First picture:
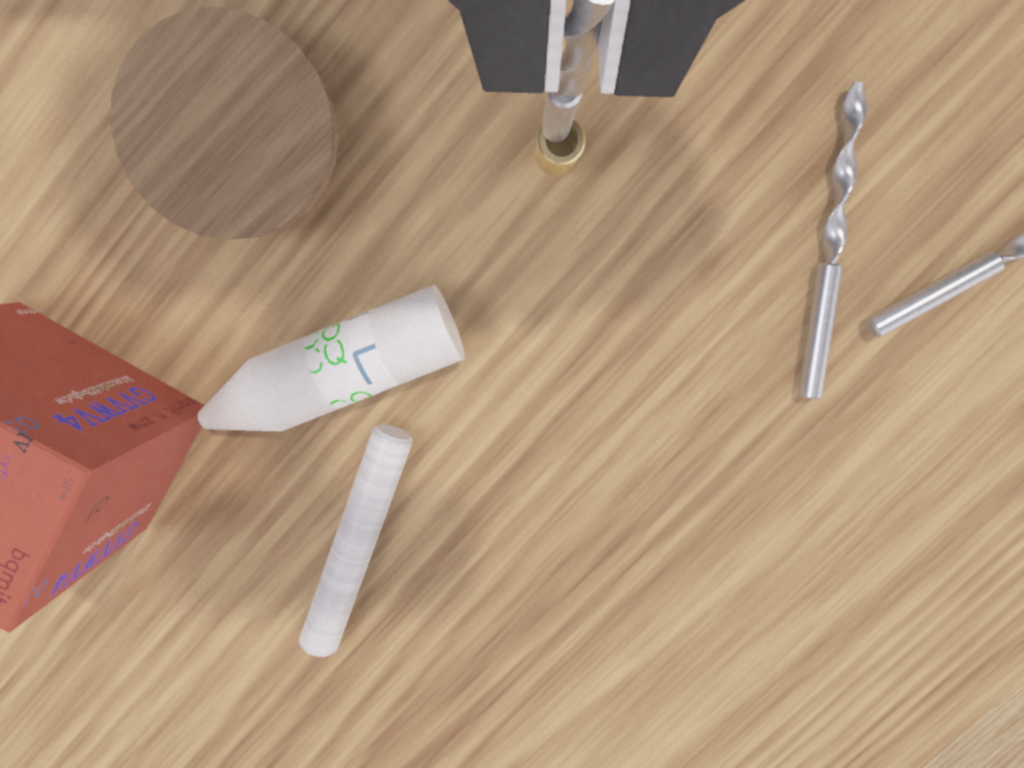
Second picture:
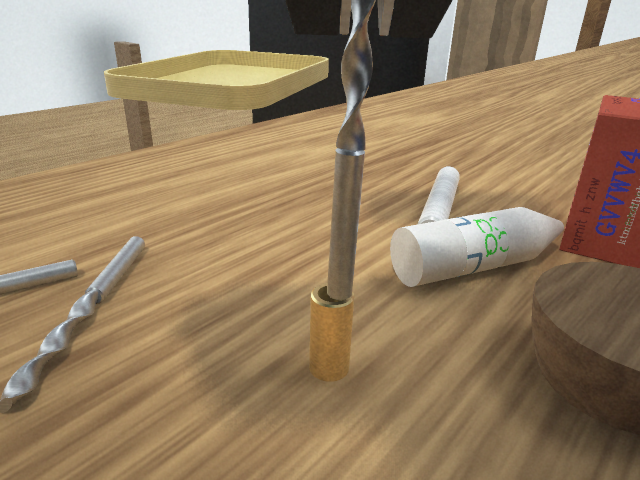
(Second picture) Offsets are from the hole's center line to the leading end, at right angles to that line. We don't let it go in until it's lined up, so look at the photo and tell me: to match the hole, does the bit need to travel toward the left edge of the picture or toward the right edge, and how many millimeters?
Toward the left edge, 1 mm
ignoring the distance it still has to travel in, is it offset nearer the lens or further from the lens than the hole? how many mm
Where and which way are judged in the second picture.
nearer the lens, 2 mm
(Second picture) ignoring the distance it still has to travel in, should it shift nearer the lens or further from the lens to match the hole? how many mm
further from the lens, 2 mm
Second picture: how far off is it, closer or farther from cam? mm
closer, 2 mm
